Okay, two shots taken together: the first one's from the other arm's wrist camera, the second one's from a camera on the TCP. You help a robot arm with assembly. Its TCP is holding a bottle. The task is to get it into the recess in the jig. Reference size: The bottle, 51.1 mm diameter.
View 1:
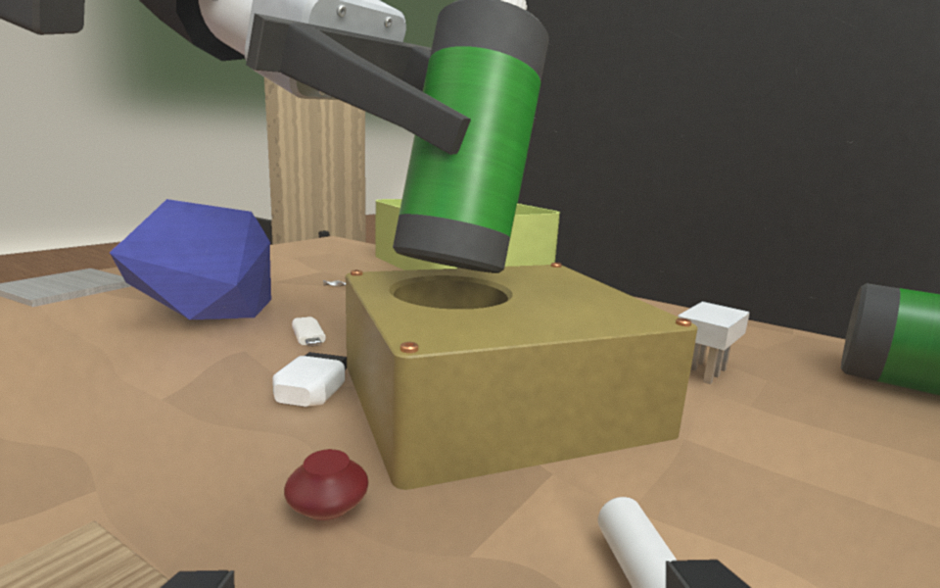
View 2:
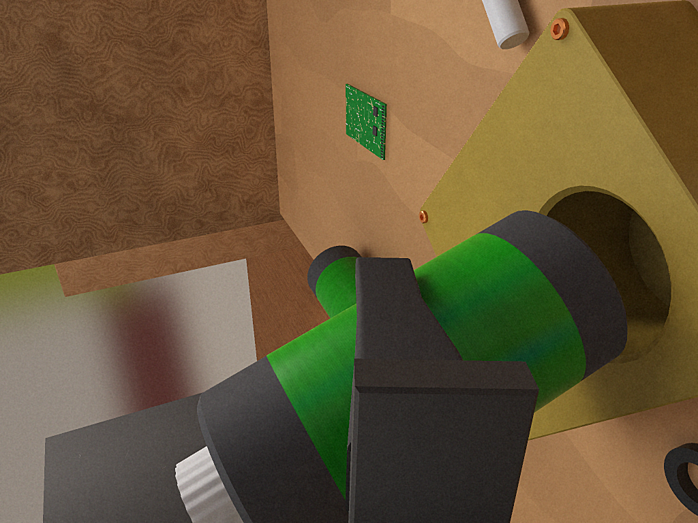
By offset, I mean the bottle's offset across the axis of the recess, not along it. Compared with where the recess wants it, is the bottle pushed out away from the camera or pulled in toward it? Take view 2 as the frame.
Pulled in
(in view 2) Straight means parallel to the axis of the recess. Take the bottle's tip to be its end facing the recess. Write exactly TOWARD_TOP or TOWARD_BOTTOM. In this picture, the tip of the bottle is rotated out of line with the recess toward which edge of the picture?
TOWARD_TOP
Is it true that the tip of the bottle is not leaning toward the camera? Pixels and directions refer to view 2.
No
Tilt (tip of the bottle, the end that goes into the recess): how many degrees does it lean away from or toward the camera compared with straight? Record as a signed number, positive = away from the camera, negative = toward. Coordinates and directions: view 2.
-11°
